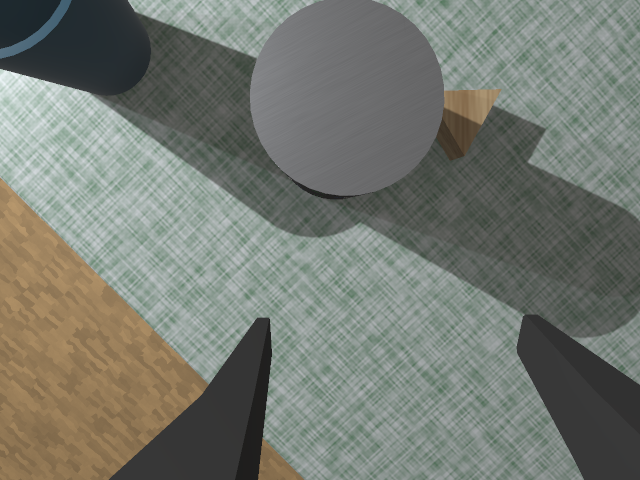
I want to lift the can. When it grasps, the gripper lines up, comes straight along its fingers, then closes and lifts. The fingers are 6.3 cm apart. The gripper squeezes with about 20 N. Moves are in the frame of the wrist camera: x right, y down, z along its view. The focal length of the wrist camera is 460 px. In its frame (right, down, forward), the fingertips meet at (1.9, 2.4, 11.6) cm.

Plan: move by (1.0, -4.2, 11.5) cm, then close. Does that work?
No

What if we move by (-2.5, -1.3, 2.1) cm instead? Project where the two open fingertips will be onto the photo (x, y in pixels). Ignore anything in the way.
(193, 278) and (405, 276)

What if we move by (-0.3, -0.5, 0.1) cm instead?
(258, 314) and (505, 311)

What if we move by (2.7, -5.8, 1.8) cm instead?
(369, 125) and (584, 123)

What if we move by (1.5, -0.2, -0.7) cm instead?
(332, 332) and (597, 329)

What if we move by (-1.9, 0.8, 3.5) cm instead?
(225, 337) and (416, 335)

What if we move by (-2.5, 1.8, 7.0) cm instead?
(227, 342) and (382, 340)

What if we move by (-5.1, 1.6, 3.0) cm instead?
(120, 366) and (319, 364)

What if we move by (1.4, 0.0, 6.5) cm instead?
(323, 301) and (482, 299)
